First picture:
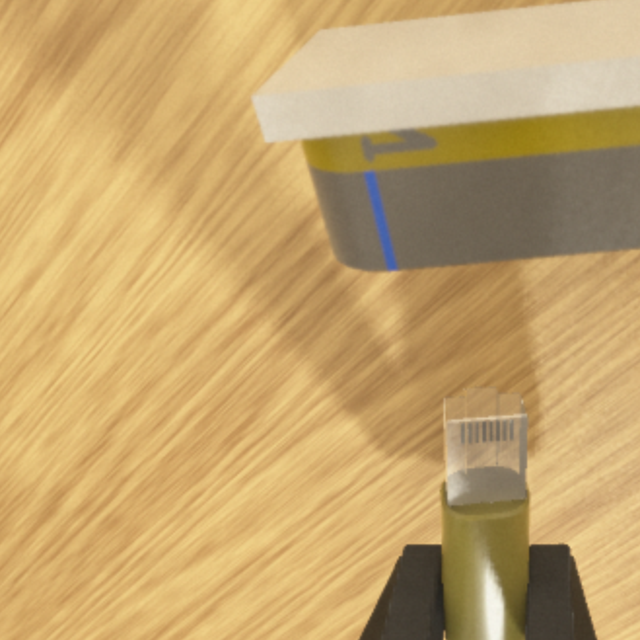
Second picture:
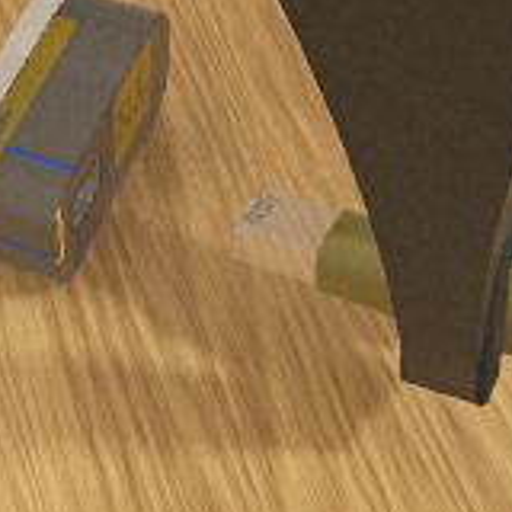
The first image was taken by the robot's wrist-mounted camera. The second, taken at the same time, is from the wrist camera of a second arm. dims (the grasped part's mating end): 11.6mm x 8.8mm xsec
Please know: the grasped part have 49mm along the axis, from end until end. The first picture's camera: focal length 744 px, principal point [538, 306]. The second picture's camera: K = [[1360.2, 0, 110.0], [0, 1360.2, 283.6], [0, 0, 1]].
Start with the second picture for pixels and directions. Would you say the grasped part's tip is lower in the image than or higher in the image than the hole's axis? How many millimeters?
3.9 mm higher
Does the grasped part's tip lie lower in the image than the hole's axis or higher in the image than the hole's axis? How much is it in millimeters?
3.9 mm higher
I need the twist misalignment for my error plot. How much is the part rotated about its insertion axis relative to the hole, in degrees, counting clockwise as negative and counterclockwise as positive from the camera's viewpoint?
-11°
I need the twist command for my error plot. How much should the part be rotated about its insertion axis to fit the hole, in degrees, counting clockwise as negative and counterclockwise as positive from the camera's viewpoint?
11°
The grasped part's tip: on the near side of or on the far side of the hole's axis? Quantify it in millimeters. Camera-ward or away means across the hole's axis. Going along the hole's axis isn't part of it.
0.1 mm to the far side
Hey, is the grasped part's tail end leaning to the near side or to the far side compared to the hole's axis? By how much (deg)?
11 degrees to the near side
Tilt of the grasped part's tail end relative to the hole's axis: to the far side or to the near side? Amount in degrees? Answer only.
11 degrees to the near side
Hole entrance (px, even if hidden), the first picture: [430, 230]
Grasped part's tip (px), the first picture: [484, 405]
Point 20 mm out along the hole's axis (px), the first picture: [455, 355]
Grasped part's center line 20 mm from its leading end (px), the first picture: [485, 515]
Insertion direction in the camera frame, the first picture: [-0.10, -0.83, -0.54]
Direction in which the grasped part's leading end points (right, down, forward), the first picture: [0.03, -0.91, -0.41]
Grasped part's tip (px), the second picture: [248, 221]
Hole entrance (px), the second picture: [85, 194]
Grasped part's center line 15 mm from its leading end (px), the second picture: [332, 249]
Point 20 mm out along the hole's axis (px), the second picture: [196, 229]
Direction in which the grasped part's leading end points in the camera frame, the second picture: [-0.85, -0.32, 0.41]
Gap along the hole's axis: 27.7 mm
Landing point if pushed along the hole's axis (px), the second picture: [92, 172]
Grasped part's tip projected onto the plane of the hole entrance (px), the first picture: [453, 236]
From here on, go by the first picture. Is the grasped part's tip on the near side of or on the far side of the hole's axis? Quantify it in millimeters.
2.8 mm to the near side
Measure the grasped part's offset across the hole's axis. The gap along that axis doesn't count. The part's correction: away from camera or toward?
Away from the camera.
